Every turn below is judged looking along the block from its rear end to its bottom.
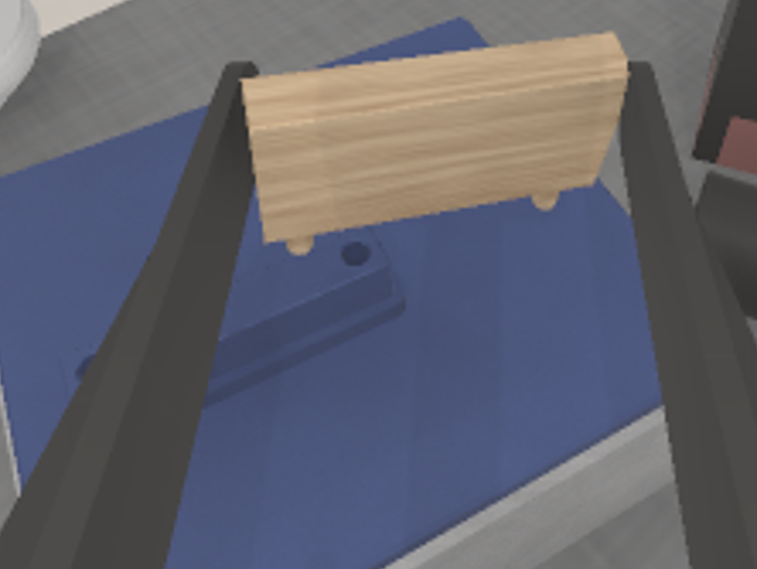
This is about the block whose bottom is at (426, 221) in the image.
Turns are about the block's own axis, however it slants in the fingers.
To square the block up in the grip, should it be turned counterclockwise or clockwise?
Clockwise
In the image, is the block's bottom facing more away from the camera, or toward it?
Away
